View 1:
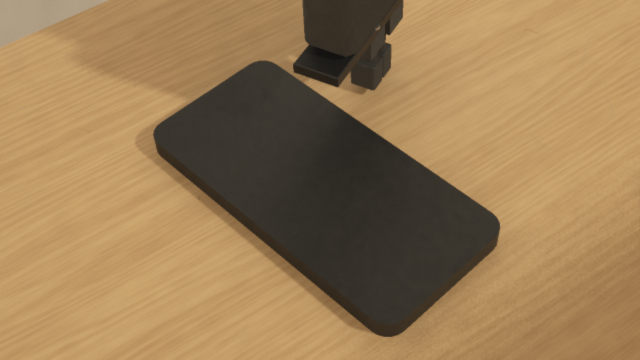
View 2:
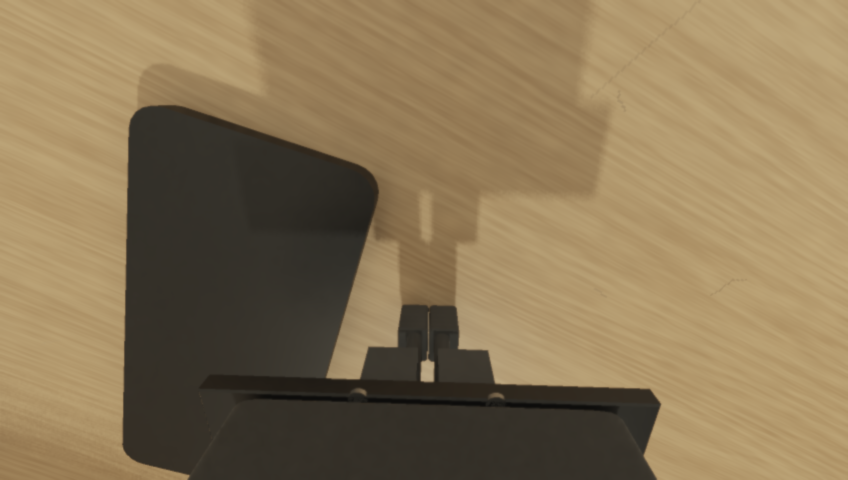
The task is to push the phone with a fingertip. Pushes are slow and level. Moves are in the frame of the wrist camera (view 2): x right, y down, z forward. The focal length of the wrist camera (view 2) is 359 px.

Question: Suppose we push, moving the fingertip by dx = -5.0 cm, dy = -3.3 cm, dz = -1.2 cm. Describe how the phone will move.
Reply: It slides, and turns counterclockwise by about 20° (seen from above).
